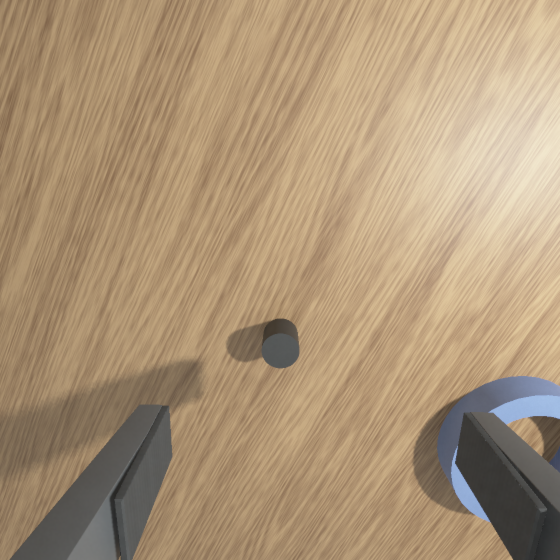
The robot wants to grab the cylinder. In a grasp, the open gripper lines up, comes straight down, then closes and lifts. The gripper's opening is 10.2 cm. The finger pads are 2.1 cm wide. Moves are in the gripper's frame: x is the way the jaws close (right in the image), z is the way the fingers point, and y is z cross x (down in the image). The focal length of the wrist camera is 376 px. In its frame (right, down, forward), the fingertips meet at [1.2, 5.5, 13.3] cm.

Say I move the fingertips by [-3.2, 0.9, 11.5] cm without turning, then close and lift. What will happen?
It's held firmly, and lifts cleanly.

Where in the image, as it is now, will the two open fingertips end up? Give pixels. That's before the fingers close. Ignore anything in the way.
[172, 328] and [327, 331]

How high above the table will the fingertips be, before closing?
0.8 cm

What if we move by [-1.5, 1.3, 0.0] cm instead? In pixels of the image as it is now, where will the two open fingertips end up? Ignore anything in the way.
[132, 460] and [413, 466]

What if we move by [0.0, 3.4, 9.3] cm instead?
[216, 379] and [381, 383]

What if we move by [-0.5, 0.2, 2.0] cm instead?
[172, 402] and [422, 408]

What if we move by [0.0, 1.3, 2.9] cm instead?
[191, 412] and [424, 418]
